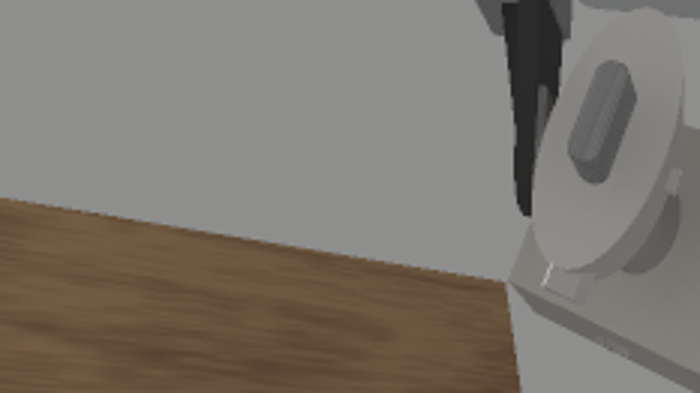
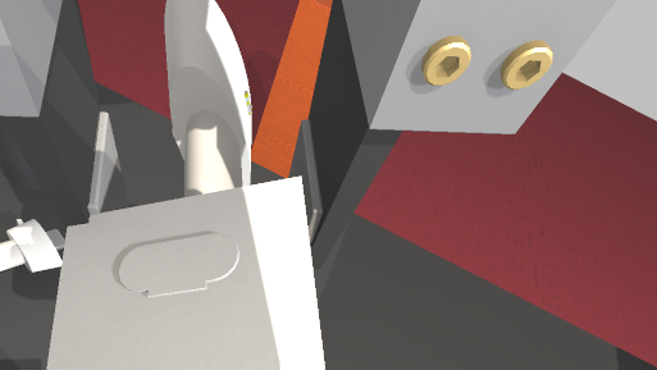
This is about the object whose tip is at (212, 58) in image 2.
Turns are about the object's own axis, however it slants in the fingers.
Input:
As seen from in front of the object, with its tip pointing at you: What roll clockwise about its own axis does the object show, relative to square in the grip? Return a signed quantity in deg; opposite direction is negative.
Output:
16
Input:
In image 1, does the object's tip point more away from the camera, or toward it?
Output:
Toward
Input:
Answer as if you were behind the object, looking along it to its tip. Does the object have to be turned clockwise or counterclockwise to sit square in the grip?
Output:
Clockwise
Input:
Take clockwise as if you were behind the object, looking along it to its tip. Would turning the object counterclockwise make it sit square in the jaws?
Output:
No
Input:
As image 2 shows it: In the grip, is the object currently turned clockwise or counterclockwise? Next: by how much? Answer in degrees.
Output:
Counterclockwise, 16 degrees
